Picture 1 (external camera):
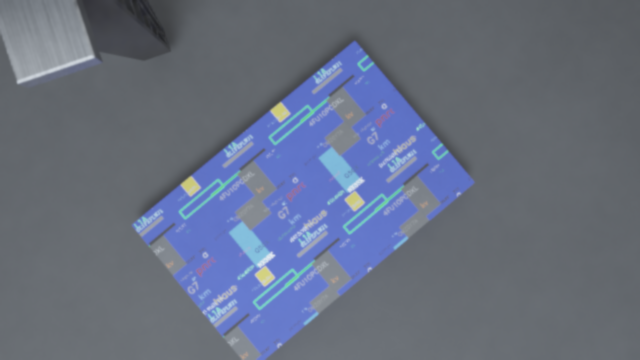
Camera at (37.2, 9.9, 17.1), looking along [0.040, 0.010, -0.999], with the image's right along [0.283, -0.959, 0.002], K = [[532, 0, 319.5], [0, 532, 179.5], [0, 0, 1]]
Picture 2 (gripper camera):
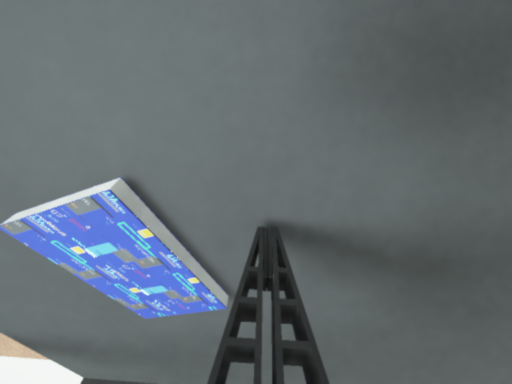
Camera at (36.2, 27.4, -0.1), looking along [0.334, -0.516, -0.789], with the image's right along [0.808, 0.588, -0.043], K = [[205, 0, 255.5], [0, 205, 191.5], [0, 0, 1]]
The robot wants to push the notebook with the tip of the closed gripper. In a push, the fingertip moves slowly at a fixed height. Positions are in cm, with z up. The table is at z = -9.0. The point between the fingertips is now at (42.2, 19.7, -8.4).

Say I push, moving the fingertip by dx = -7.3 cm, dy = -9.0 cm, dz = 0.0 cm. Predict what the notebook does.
It slides, and turns counterclockwise by about 25° (seen from above).
